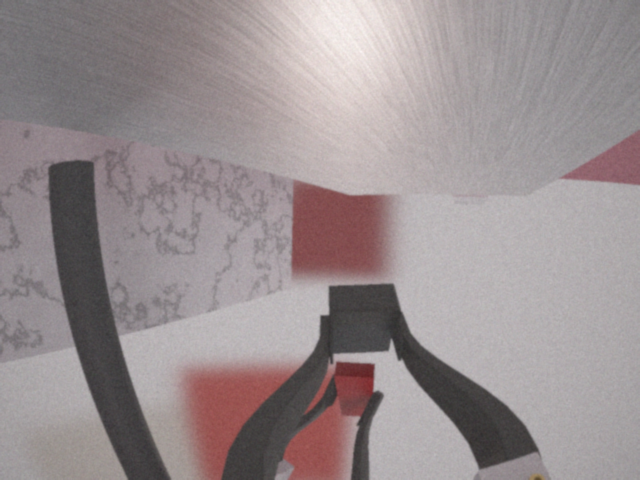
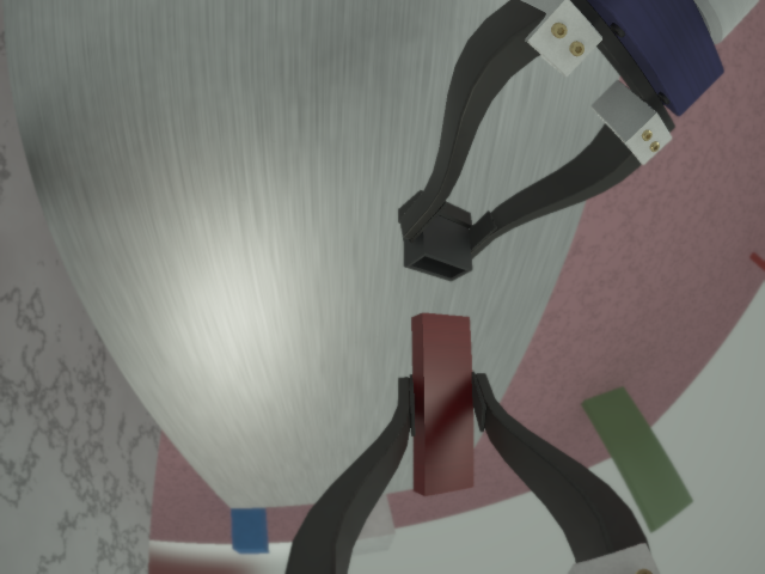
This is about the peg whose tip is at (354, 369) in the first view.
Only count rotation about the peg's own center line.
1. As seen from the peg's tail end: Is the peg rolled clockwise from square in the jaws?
yes
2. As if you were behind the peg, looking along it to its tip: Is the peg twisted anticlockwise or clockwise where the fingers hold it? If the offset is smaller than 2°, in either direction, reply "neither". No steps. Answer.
clockwise
